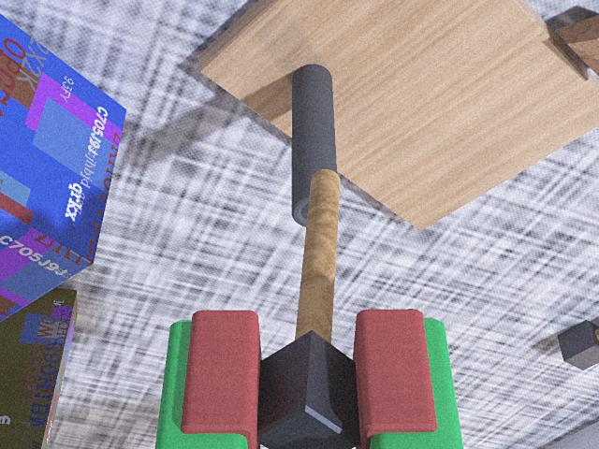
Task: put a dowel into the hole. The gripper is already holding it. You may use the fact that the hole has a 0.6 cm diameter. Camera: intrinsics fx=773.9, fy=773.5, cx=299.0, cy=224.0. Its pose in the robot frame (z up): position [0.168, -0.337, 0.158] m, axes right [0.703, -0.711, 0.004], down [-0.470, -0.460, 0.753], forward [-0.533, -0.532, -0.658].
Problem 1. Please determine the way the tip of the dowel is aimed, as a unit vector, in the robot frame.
[-0.05, -0.16, -0.99]
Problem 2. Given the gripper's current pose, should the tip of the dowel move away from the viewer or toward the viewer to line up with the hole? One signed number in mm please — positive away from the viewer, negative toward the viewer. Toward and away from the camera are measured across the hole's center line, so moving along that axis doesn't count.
12
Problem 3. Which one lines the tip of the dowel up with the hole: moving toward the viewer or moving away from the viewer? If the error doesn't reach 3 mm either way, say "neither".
away
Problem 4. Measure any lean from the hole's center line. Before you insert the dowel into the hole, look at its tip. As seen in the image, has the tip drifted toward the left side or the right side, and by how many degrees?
The right side, 4 degrees
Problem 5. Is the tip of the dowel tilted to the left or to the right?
The tip is tilted to the right.
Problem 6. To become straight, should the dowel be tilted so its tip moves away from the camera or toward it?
It should be tilted so its tip moves toward the camera.
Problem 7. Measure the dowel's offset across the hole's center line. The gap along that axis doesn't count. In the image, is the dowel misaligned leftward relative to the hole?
No
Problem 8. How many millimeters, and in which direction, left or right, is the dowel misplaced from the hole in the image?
2 mm, right
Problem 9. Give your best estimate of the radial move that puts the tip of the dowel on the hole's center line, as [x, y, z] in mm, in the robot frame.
[-9.7, -7.0, 0.0]
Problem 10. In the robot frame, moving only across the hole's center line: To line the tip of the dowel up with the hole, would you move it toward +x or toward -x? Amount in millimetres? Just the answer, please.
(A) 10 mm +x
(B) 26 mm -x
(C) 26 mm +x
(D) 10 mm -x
D
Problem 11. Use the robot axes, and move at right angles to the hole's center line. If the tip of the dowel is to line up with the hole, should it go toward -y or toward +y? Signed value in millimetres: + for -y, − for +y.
7
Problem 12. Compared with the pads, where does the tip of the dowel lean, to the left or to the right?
right
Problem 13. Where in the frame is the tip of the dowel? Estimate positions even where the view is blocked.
[325, 178]
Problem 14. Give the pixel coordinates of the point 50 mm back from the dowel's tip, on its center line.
[309, 387]
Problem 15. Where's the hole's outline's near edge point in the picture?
[314, 204]
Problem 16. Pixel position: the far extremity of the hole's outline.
[315, 223]
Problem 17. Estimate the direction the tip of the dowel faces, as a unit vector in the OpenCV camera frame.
[0.07, -0.65, 0.76]
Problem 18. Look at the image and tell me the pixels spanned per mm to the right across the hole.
4.8
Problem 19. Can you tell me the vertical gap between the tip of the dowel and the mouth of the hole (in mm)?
1 mm
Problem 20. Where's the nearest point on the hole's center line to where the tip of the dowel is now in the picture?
[315, 219]
